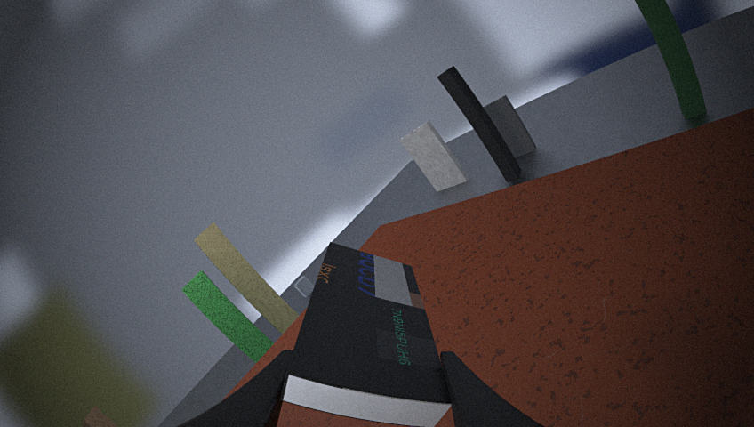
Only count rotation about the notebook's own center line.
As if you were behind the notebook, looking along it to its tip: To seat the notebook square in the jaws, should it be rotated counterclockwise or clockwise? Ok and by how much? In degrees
18.6 degrees counterclockwise

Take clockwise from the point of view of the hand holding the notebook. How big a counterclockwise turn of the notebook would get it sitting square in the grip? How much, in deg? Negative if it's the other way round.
18.6
